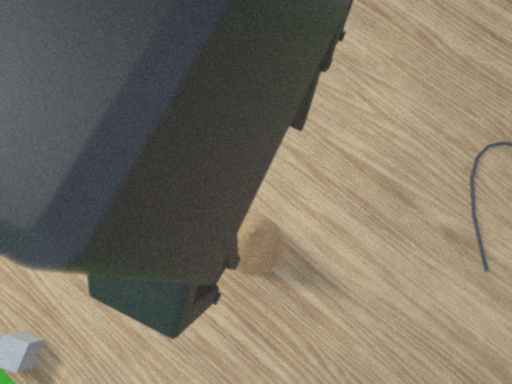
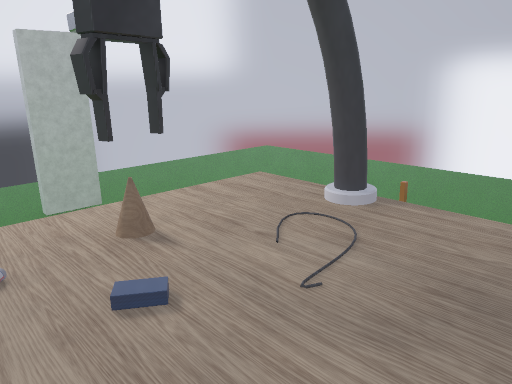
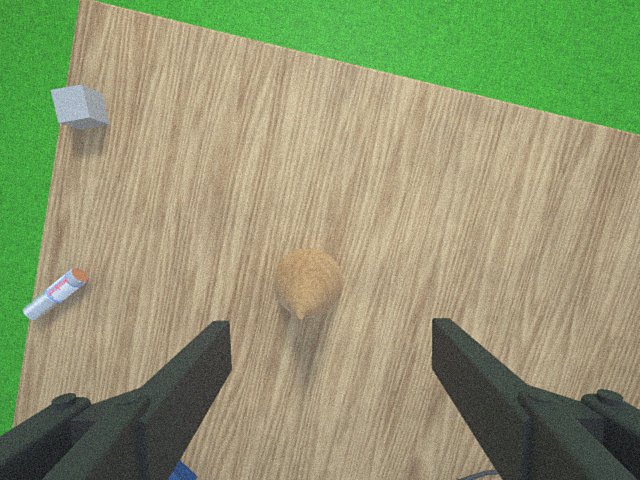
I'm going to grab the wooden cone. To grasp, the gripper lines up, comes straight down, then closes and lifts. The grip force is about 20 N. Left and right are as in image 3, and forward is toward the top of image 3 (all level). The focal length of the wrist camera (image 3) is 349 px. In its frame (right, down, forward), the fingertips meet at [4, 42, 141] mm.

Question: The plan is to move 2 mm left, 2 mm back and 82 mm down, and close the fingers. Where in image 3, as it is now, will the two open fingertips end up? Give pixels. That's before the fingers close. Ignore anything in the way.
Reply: [263, 297] and [390, 295]

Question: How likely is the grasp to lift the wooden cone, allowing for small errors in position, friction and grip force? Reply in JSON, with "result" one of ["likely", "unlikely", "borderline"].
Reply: {"result": "likely"}

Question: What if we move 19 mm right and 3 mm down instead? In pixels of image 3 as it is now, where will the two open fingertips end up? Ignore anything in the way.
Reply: [277, 343] and [475, 341]

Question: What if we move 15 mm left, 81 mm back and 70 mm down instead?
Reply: [240, 424] and [369, 424]

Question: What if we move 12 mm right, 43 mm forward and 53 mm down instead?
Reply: [278, 230] and [428, 227]

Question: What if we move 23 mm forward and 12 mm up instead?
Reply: [219, 299] and [444, 296]
